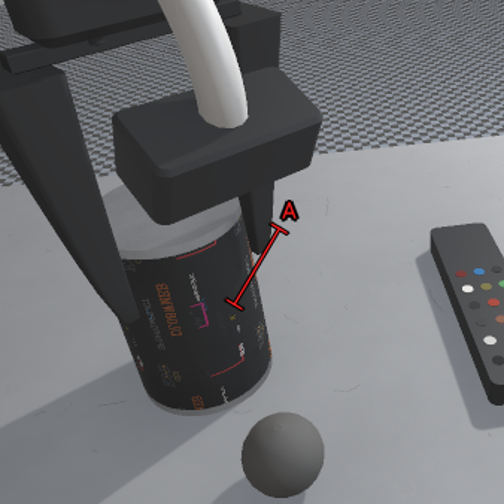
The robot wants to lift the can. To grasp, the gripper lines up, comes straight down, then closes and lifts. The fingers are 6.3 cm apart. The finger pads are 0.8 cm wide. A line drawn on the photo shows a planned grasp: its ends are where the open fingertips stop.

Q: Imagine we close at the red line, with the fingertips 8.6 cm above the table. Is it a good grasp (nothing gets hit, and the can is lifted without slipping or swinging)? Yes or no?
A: No
